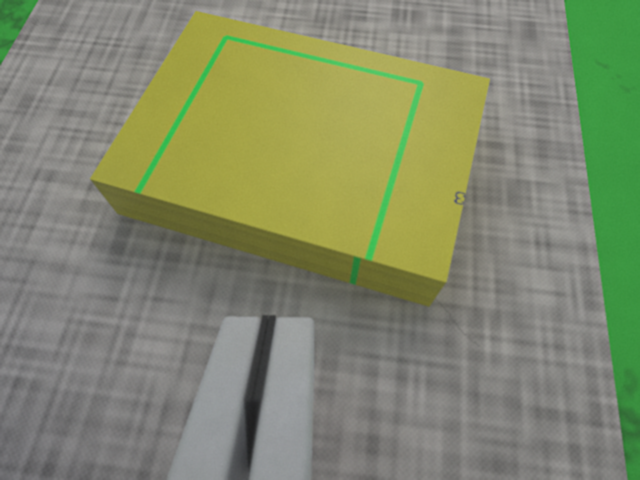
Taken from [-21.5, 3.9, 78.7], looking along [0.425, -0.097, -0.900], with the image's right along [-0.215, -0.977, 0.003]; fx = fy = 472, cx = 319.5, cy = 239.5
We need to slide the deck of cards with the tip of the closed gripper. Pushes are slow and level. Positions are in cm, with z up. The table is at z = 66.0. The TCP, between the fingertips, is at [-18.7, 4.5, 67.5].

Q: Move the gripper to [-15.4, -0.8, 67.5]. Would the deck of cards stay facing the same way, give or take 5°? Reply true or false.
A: false

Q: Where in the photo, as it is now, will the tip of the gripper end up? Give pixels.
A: [438, 191]

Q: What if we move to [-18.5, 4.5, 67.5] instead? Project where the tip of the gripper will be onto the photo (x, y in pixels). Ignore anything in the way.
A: [268, 339]
